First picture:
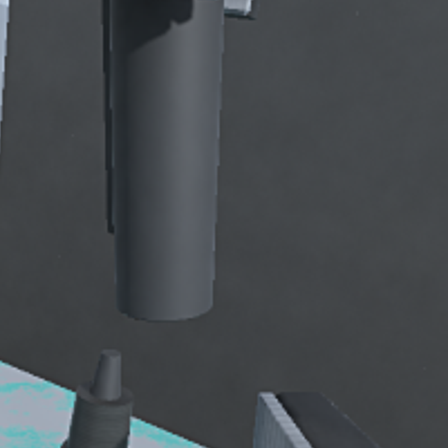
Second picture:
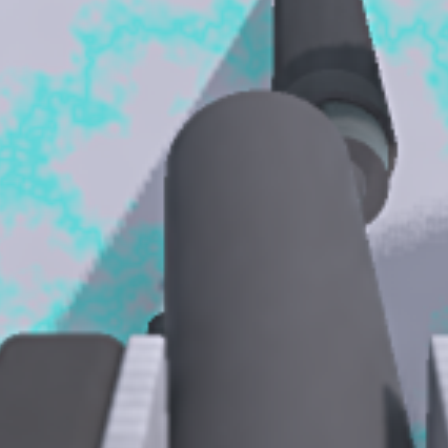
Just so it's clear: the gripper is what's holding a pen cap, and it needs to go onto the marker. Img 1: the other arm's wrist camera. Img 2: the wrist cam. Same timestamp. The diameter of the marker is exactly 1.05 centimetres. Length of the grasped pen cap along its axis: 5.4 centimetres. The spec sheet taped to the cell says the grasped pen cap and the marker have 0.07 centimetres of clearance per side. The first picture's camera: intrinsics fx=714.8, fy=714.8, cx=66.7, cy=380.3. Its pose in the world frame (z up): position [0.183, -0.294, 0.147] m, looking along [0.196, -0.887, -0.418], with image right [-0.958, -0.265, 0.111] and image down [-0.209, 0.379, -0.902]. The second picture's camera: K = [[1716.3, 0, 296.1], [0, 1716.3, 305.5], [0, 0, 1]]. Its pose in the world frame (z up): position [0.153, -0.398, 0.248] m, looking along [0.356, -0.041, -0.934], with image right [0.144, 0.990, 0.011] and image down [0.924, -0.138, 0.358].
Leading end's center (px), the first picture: [163, 306]
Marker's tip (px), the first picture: [111, 352]
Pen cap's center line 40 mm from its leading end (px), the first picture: [166, 30]
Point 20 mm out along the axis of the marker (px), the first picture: [129, 228]
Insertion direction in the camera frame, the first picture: [-0.11, 0.90, 0.42]
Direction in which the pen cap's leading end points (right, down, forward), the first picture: [0.05, 0.91, 0.41]
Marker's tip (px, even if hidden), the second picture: [340, 209]
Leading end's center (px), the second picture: [258, 175]
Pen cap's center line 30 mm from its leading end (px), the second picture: [278, 362]
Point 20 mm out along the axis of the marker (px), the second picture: [349, 288]
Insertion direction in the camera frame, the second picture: [-0.01, -0.36, 0.93]
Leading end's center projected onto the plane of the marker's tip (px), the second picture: [259, 151]
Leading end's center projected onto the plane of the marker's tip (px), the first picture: [156, 347]
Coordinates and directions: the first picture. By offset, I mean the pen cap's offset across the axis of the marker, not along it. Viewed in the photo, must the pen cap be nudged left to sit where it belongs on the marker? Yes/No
Yes
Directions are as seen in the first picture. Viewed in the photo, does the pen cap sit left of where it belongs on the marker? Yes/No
No
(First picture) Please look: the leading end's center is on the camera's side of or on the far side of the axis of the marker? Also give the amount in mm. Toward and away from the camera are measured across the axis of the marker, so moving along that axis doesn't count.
Far side, 6 mm
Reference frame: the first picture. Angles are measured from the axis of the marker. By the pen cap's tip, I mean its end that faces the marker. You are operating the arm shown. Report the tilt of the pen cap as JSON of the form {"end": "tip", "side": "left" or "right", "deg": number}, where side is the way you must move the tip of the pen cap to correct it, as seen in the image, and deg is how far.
{"end": "tip", "side": "left", "deg": 9}
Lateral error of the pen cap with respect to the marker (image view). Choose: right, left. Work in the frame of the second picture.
Left
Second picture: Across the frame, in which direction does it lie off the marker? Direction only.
left
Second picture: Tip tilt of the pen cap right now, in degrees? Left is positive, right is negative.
+3°
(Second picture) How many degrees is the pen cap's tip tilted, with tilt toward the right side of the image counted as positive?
-3°
